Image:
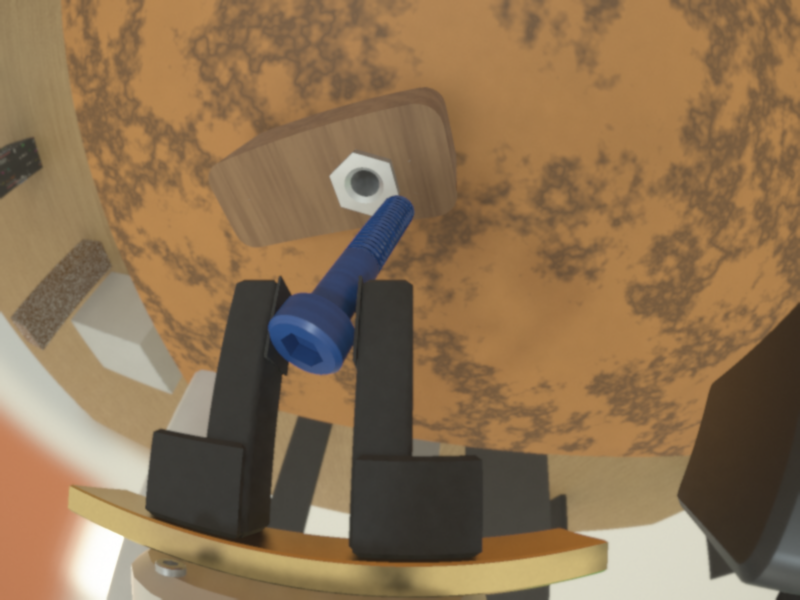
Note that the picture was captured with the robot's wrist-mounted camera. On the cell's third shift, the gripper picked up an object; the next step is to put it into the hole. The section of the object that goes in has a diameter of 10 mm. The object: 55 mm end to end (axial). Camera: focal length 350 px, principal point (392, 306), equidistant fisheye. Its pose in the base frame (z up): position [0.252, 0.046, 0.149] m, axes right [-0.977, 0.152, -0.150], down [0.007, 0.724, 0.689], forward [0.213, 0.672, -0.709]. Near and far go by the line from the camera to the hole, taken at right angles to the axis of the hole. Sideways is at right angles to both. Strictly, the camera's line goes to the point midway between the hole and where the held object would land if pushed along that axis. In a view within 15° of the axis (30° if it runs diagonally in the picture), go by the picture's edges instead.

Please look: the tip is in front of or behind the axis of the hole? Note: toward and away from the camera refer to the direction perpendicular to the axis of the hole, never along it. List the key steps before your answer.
Tip at (398, 209), hole at (363, 185)
Gap along the axis ≈ 16.7 mm
Pushed straight in, it lands at (405, 186)
Its miss has a component of 14.8 px toward the viewer
Scale that way ≈ 2.65 px/mm
Offset = 14.8 / 2.65 = 5.6 mm
Answer: In front
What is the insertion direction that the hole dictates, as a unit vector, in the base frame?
[0.00, 0.00, -1.00]
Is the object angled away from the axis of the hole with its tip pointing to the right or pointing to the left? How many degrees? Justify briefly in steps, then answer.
Tip at (398, 209)
50 mm back along its center line: (315, 330)
If it were straight, that would be at (362, 340)
The difference has a component of 47.3 px to the left
At about 5.37 px/mm, that's 47.3 / 5.37 = 8.8 mm
Its rear end leans asin(8.8 / 50) = 10° that way, so its tip points to the right
Answer: 10° right
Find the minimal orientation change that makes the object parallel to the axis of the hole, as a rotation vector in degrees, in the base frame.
[-2, -11, 0]
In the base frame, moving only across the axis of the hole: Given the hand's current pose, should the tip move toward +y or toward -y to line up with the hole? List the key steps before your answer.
Move to the right ≈ -13.0 mm, along [-0.87, 0.50, 0.00]
Move away from the viewer ≈ 5.6 mm, along [0.50, 0.87, 0.00]
y: -13.0 × 0.5 + 5.6 × 0.87 = -1.6 mm
Answer: -y
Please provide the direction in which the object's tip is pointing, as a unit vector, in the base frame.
[-0.18, 0.04, -0.98]
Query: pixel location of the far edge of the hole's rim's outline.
(359, 197)
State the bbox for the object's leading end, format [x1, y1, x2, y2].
[383, 194, 414, 223]
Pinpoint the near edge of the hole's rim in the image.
(368, 173)
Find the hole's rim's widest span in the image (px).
30
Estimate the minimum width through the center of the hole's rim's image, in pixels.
26
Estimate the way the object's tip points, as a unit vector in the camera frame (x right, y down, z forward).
[0.33, -0.65, 0.68]
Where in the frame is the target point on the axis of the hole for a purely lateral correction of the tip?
(351, 208)
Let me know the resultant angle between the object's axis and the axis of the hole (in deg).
11
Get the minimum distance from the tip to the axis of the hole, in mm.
14.2
